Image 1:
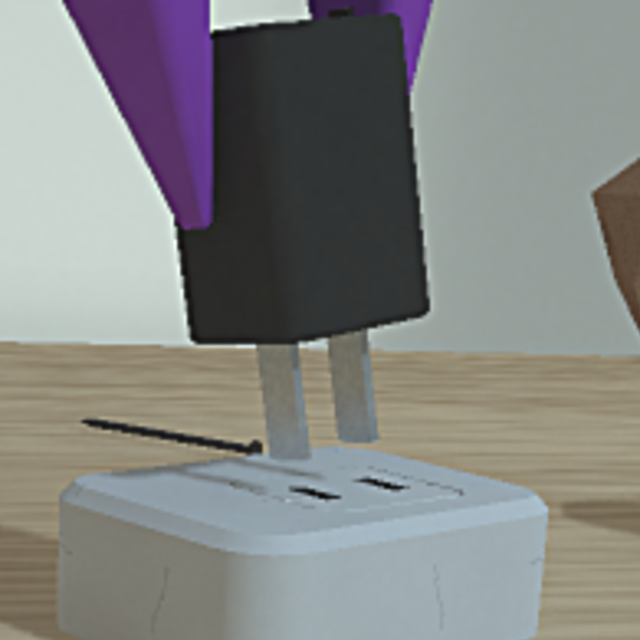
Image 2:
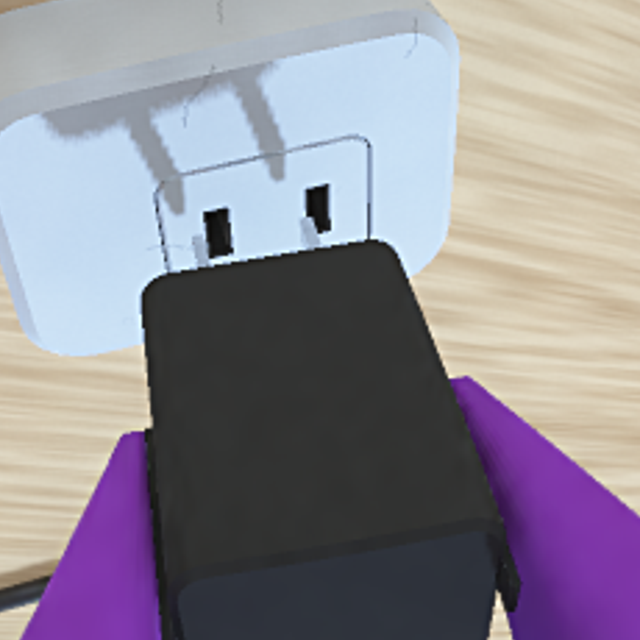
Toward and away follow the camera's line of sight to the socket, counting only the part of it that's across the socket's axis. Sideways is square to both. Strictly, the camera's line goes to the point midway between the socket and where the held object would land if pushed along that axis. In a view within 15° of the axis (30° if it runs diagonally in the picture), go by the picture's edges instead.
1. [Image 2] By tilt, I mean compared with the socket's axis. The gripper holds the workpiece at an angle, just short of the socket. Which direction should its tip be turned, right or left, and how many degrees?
Left, 4 degrees
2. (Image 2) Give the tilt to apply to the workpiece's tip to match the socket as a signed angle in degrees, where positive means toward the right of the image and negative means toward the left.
-4°
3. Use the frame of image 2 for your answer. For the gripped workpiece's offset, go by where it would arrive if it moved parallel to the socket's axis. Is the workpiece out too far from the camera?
No
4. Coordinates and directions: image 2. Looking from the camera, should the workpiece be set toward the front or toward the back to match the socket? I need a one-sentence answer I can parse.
It should be set toward the back.
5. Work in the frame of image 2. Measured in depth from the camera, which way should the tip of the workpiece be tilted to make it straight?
Toward the camera
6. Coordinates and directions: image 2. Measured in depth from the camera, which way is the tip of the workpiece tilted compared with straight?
Away from the camera
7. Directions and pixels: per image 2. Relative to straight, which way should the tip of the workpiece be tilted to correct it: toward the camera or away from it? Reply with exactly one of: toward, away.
toward
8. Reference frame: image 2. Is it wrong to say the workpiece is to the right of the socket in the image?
Yes
